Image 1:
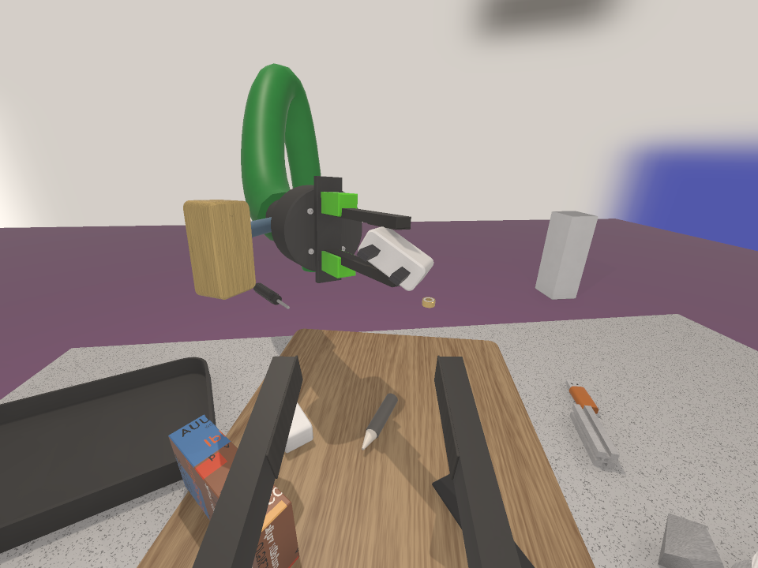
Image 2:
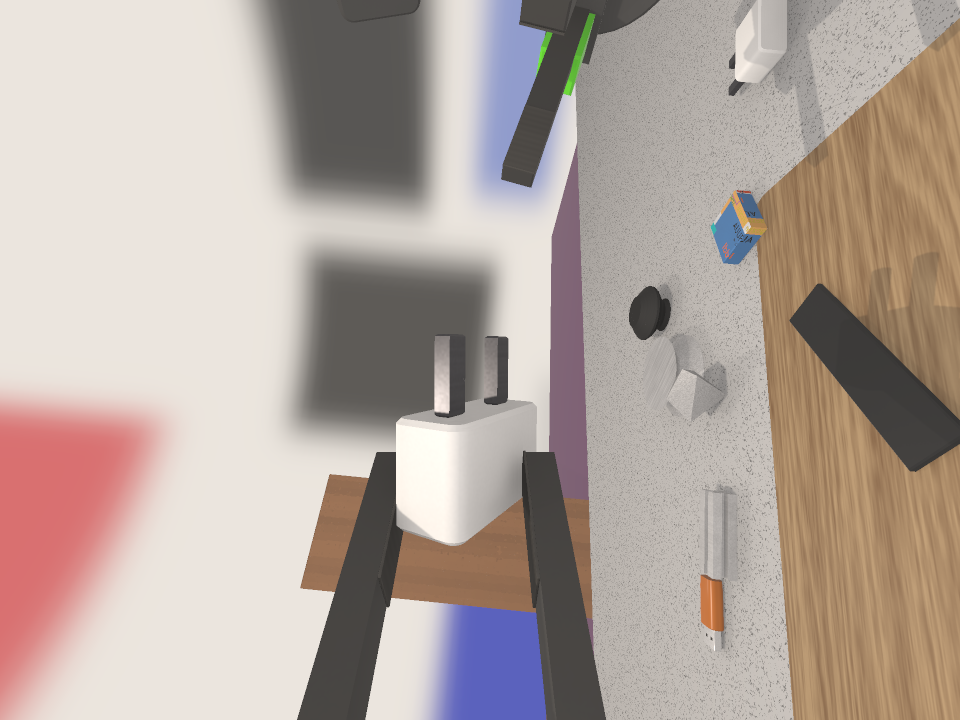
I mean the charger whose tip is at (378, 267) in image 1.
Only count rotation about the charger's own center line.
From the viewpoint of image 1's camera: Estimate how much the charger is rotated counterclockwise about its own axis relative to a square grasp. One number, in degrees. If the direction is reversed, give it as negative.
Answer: -30

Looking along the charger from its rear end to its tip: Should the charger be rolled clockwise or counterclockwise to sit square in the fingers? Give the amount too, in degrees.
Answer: 30° clockwise
